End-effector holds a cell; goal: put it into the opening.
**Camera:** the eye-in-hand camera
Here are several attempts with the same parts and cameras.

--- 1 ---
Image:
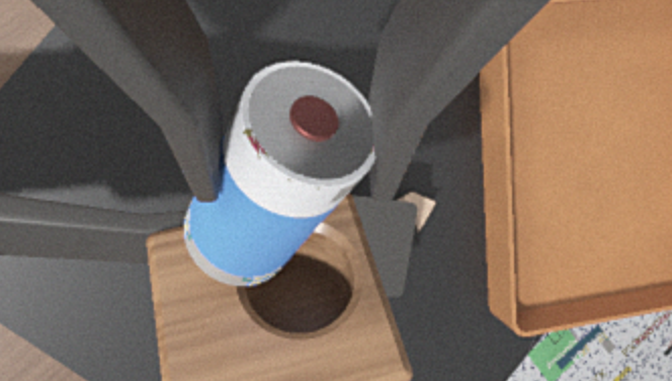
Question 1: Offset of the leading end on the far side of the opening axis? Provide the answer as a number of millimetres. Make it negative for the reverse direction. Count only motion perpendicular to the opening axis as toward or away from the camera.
8.5

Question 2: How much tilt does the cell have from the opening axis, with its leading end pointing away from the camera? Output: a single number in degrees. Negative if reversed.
5

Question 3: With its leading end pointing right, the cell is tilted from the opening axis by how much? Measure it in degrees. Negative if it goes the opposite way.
-19

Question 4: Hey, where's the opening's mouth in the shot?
(299, 275)

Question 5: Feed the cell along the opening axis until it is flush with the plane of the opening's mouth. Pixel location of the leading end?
(240, 248)

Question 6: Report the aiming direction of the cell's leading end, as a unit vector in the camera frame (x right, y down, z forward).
[-0.34, 0.53, 0.78]

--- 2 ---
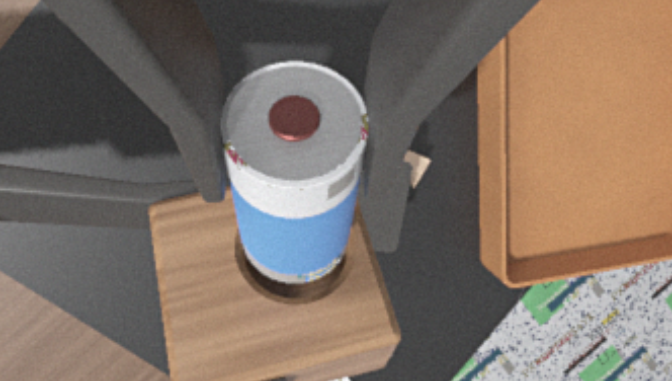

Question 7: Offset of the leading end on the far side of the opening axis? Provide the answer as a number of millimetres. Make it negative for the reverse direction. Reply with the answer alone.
0.0

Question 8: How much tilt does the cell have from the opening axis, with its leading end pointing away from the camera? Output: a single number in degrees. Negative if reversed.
0

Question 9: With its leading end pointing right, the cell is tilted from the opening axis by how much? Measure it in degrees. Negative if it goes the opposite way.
0

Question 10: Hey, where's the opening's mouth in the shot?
(295, 243)

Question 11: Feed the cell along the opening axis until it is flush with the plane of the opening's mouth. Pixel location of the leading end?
(295, 243)

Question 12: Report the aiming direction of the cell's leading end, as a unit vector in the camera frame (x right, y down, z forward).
[-0.01, 0.53, 0.85]
